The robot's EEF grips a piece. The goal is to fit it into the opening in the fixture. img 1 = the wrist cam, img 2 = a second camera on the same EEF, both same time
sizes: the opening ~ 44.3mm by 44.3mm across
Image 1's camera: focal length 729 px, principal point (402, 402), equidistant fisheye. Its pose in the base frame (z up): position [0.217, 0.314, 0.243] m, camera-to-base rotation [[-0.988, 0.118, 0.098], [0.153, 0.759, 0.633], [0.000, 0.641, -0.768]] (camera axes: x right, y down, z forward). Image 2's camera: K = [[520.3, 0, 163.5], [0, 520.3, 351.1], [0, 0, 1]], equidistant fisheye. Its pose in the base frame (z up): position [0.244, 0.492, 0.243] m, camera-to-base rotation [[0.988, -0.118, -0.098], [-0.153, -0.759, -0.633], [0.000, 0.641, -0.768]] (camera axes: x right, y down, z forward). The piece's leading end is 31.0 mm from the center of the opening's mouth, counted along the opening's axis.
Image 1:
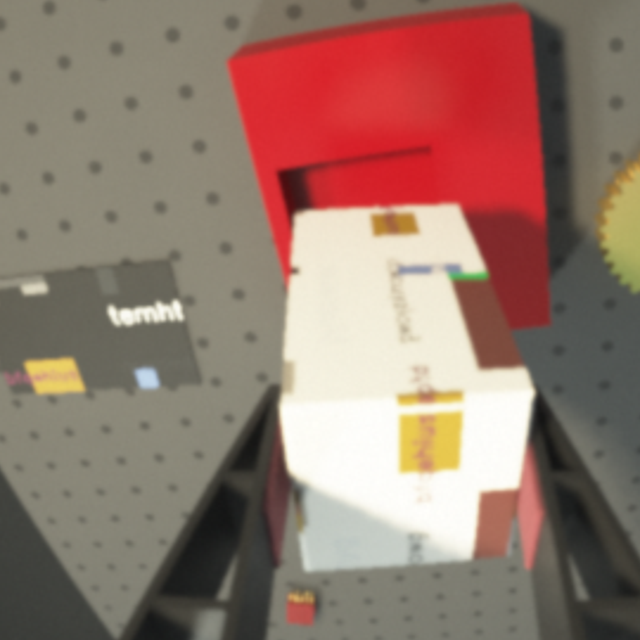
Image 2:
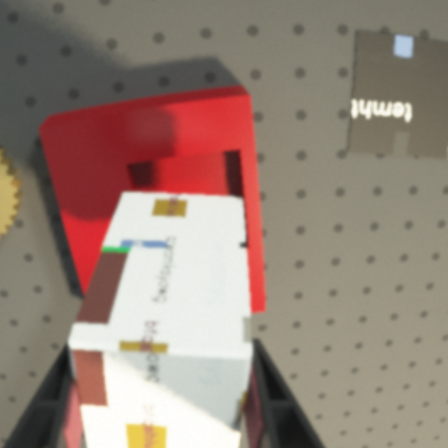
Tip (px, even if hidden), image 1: (378, 277)
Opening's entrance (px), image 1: (366, 226)
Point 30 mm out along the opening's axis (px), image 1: (361, 277)
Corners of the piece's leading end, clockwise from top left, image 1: (300, 214), (453, 207), (448, 335), (310, 342)
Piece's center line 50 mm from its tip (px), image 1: (395, 394)
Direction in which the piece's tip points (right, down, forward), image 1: [-0.09, -0.61, 0.79]
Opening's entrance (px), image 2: (190, 207)
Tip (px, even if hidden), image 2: (181, 244)
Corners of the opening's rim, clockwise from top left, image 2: (126, 164), (240, 148), (249, 248), (145, 261)
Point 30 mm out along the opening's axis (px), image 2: (194, 241)
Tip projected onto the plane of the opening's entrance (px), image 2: (179, 208)
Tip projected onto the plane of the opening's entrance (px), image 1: (381, 224)

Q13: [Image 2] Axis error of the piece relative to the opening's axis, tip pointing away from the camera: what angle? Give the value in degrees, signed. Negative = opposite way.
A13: -2

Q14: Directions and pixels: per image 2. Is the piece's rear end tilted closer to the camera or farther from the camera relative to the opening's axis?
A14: Farther

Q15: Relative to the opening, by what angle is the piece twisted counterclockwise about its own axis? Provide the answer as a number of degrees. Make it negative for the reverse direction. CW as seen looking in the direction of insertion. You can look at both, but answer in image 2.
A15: -9

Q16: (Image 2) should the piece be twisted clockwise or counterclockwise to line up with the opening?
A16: counterclockwise

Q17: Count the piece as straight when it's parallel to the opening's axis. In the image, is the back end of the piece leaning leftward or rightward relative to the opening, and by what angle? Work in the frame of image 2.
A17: Leftward, 6°

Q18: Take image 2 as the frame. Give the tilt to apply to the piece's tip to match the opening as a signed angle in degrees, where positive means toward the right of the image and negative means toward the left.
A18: -6°

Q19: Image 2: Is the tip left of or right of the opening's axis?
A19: Left

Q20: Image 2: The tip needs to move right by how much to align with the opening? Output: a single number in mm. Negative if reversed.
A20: 4.5

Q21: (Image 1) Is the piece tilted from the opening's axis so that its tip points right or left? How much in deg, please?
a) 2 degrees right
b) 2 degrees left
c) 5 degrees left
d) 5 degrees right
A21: c

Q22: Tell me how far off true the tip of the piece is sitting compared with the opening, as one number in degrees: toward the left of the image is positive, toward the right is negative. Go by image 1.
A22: 5°

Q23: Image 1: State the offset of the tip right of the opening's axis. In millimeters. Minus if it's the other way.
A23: 4.4

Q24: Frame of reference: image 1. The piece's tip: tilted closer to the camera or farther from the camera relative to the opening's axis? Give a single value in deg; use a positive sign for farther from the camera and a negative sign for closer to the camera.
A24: 3

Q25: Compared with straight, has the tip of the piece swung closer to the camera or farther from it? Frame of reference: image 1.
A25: farther
